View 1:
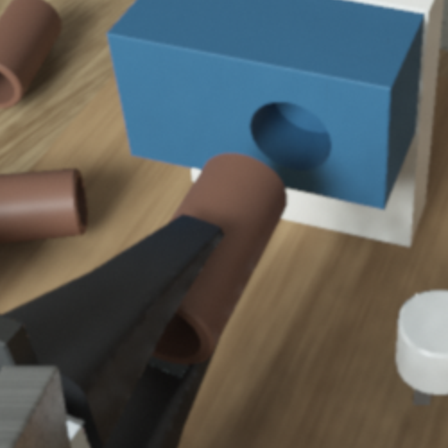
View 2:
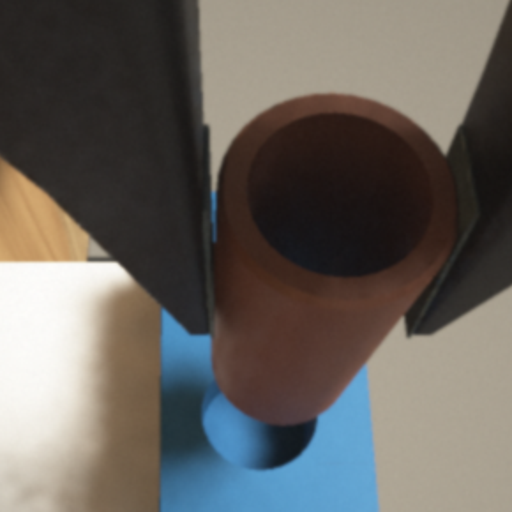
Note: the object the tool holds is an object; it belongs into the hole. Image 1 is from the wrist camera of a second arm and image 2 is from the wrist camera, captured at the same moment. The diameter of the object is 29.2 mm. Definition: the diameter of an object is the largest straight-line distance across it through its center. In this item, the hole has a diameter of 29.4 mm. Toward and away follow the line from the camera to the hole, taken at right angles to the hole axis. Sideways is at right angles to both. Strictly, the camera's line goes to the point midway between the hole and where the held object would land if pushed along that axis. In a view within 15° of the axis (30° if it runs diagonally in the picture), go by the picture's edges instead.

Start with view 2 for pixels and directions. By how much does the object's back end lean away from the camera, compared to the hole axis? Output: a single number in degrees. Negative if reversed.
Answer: 0

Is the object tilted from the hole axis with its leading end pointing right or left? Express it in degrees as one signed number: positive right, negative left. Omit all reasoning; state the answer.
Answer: 0

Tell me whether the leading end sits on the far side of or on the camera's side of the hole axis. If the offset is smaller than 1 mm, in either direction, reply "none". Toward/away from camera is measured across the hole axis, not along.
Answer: far side

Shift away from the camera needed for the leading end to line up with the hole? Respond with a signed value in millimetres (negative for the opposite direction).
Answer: -4.8

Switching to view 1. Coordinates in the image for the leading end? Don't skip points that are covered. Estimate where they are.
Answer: (244, 188)

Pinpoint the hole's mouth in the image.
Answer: (290, 136)

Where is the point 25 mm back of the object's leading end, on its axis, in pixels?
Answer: (213, 243)

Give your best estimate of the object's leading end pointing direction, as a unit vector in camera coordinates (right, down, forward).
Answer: [0.27, -0.67, 0.69]

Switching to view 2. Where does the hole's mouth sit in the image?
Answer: (260, 412)

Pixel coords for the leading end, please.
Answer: (281, 356)

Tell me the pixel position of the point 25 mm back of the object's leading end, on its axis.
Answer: (297, 309)

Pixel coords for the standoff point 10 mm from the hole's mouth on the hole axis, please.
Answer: (263, 402)

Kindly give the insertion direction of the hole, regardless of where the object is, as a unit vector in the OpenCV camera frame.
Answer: [-0.04, 0.27, 0.96]

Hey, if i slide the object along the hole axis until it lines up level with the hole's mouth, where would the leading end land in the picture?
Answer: (267, 395)

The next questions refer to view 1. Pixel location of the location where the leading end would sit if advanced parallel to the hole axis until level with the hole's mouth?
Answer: (278, 130)

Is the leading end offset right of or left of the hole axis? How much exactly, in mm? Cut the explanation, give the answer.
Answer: 4.8 mm left

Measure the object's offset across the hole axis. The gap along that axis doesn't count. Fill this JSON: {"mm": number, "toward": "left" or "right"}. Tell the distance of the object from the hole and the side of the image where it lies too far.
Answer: {"mm": 4.8, "toward": "left"}
